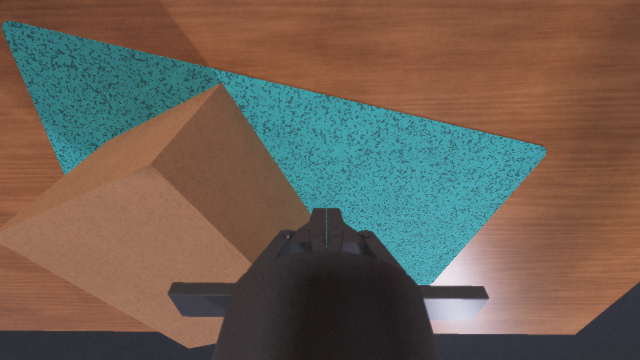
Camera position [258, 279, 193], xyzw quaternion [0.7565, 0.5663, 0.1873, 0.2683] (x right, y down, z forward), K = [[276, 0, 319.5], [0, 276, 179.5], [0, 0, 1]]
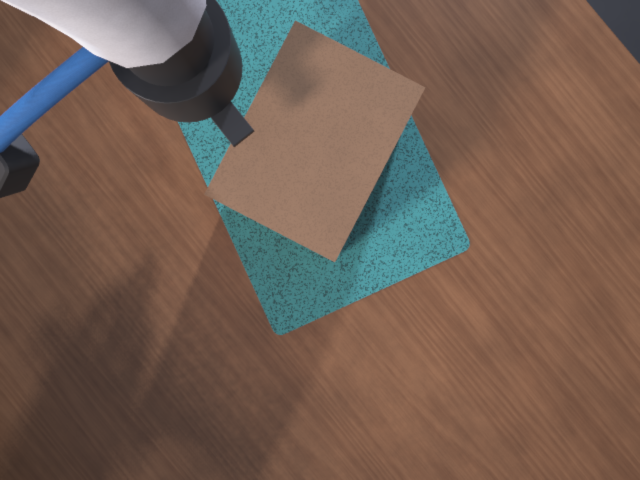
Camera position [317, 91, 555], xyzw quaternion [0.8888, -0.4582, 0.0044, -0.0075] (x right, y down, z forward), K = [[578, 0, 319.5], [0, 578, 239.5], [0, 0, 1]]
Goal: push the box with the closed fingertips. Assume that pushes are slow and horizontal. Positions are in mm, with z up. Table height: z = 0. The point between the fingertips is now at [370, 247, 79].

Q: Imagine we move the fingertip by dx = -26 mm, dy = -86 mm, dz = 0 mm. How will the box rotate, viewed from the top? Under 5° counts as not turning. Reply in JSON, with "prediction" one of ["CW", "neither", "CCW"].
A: {"prediction": "CCW"}

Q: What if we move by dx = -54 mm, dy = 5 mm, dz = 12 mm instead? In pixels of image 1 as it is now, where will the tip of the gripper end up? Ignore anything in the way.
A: [303, 149]

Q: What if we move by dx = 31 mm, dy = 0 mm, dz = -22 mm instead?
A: [338, 223]

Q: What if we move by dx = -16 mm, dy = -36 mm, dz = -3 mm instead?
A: [260, 205]

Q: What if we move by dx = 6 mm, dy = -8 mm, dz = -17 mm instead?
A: [317, 206]

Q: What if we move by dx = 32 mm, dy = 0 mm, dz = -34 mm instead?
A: [338, 212]

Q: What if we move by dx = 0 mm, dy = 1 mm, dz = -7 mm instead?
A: [328, 207]

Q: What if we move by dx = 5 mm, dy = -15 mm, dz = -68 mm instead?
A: [309, 163]

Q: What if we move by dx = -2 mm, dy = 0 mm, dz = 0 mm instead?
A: [325, 214]
